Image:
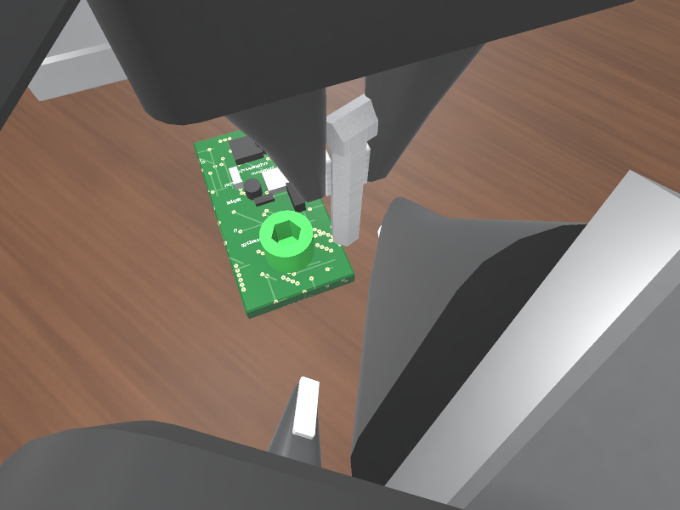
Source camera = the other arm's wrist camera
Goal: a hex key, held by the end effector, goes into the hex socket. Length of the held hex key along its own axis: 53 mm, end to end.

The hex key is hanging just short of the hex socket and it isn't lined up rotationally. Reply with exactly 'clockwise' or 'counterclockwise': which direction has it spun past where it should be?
counterclockwise
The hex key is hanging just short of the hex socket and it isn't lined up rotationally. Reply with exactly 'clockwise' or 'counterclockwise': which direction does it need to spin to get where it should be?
clockwise
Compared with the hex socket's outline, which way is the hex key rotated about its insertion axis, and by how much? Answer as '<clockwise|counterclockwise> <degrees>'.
counterclockwise 18
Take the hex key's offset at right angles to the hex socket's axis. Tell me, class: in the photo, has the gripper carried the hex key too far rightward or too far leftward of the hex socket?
It has carried it too far rightward.
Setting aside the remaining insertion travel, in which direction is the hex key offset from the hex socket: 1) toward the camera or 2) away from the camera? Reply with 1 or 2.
1
